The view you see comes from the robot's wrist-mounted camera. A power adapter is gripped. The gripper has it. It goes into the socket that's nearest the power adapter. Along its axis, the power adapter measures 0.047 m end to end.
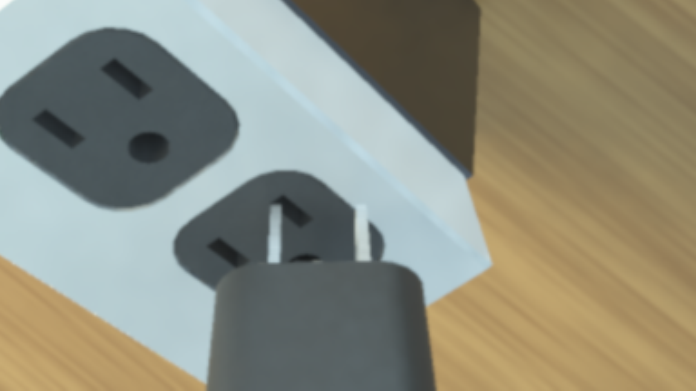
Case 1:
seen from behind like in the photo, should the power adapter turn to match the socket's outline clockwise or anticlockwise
anticlockwise

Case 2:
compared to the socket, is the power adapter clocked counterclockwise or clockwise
clockwise

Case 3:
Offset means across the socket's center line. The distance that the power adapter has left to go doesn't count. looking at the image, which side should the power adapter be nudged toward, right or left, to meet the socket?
left

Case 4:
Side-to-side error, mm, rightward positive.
5.8 mm

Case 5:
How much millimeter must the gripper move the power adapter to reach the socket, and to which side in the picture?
5.8 mm to the left

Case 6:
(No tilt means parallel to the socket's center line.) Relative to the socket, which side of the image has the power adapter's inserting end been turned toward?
Right

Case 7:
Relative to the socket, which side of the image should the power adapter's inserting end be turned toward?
Left

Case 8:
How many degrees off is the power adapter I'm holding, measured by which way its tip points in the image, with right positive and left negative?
5°

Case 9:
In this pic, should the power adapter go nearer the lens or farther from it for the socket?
Farther
